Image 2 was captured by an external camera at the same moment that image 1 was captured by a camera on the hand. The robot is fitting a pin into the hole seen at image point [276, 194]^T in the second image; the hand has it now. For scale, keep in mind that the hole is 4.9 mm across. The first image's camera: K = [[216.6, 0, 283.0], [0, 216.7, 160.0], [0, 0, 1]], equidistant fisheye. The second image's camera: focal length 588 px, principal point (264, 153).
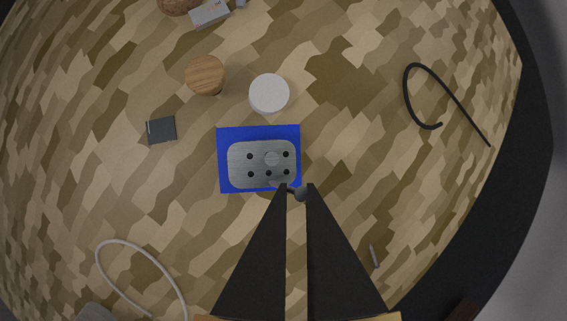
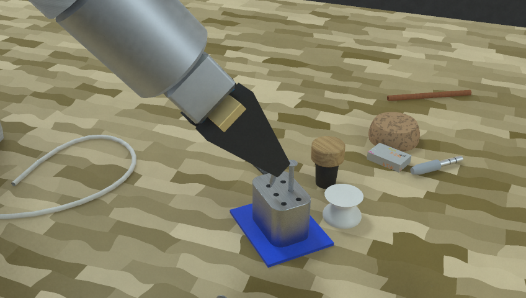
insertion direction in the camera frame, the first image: [-0.16, -0.11, 0.98]
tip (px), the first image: (268, 181)
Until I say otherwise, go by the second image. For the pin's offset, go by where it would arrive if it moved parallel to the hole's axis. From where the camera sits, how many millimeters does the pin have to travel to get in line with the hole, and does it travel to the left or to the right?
4.8 mm, to the right
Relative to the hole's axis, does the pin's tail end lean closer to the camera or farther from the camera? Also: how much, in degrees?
19° closer
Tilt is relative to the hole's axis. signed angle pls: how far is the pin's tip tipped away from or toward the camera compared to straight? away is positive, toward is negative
+19°
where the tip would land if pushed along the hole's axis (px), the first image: (267, 179)
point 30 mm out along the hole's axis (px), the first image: (273, 181)
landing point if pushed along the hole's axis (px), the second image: (270, 195)
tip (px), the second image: (270, 186)
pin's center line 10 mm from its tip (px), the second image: (272, 179)
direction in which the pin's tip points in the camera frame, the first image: [-0.50, -0.08, 0.86]
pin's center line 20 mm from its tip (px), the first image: (282, 186)
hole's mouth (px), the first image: (268, 173)
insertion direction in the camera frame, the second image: [-0.01, 0.84, 0.54]
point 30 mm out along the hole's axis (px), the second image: (276, 164)
